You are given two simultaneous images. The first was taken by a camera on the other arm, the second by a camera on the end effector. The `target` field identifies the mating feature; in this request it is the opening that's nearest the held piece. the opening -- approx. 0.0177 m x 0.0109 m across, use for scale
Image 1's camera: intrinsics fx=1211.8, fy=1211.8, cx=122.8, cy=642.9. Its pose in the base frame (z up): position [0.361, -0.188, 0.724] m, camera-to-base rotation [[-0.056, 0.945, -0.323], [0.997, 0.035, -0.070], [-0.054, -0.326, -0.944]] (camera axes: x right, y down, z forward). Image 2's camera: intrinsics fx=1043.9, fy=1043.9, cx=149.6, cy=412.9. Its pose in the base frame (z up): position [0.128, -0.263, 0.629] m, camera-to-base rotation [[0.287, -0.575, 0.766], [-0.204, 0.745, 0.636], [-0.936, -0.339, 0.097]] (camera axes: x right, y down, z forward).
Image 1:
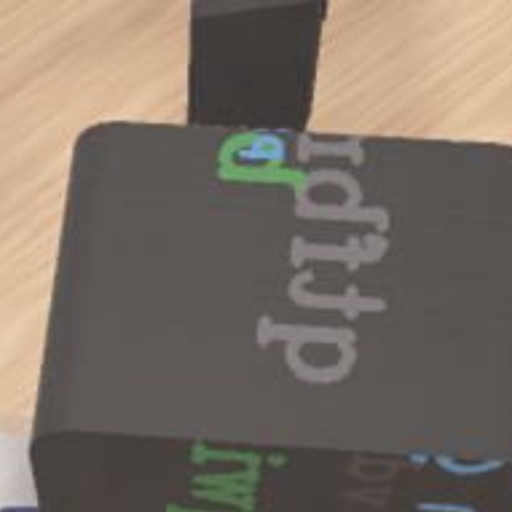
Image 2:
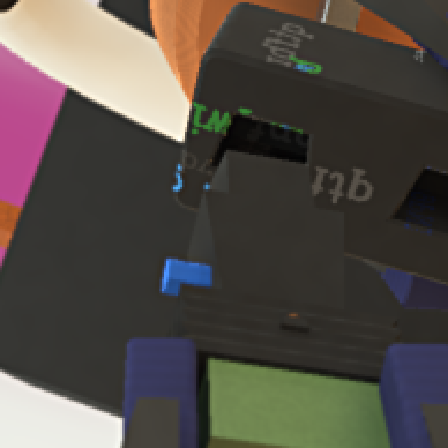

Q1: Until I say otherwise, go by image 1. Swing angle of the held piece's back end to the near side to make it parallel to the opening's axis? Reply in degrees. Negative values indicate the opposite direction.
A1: +14
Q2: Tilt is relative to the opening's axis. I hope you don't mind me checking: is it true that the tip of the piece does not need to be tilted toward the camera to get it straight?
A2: Yes
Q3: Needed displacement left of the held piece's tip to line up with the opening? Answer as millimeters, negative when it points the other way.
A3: -3.9
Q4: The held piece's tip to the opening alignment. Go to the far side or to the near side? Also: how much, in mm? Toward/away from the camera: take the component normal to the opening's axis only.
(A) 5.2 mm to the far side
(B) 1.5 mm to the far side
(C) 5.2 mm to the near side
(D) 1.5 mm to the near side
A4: D
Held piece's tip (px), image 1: x=248, y=95
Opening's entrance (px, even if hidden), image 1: x=285, y=262
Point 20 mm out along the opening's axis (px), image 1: x=297, y=67
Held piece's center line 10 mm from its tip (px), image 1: x=255, y=33
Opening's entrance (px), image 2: x=263, y=153
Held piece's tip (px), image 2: x=258, y=184
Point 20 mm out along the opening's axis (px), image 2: x=241, y=206
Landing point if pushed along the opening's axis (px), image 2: x=277, y=136
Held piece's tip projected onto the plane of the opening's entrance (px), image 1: x=234, y=273
